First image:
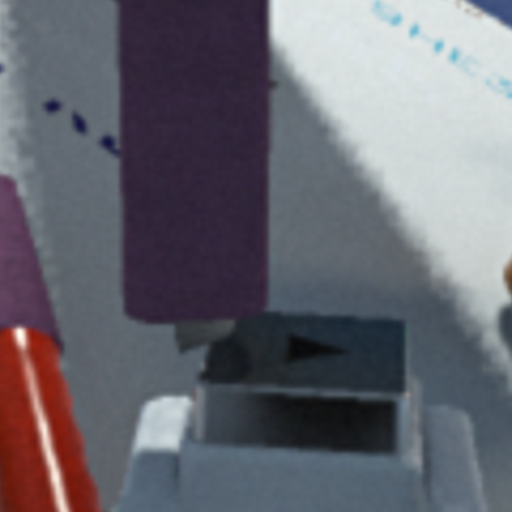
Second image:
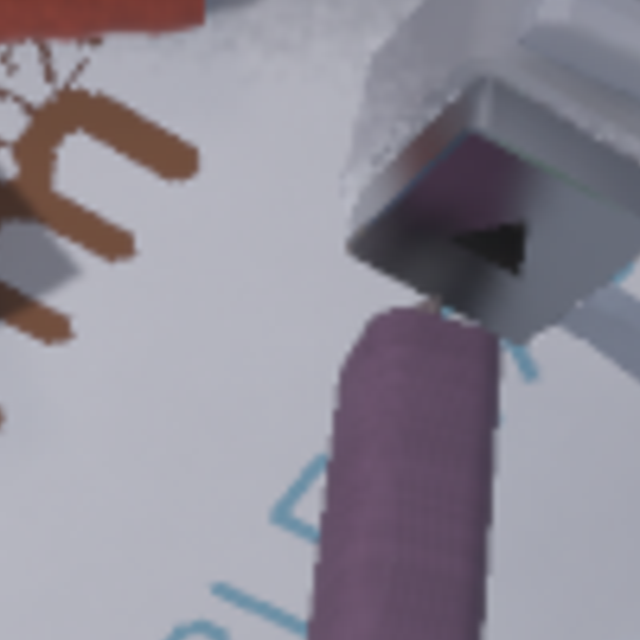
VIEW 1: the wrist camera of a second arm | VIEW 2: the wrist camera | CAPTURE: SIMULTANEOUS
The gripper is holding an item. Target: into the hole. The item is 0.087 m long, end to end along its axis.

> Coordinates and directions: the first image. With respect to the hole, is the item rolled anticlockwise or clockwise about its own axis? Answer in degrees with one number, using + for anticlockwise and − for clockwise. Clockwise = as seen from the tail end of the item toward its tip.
13

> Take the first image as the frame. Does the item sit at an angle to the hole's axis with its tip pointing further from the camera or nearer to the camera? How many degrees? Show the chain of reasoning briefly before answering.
If it were straight, the item would be seen about 67° from end-on
It's seen about 62° from end-on
Its tail end leans 67 - 62 = 5° nearer to the camera, so its tip points further from the camera
So: further, 5°

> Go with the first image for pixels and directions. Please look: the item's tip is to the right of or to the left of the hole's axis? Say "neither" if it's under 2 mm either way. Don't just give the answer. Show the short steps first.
Tip at (194, 339), hole at (307, 349)
Gap along the axis ≈ 0.4 mm
Pushed straight in, it lands at (194, 343)
Its miss has a component of 113.3 px to the left
Scale that way ≈ 9.73 px/mm
Offset = 113.3 / 9.73 = 11.6 mm
So: left
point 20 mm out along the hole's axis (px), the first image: (313, 160)
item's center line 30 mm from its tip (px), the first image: (193, 59)
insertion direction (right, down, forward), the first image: [-0.03, 0.99, 0.15]
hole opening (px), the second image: (498, 245)
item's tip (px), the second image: (423, 315)
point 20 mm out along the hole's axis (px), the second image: (466, 437)
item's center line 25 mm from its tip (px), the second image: (399, 566)
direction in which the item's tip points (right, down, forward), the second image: [0.11, -0.79, 0.60]
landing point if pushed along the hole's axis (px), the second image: (424, 311)
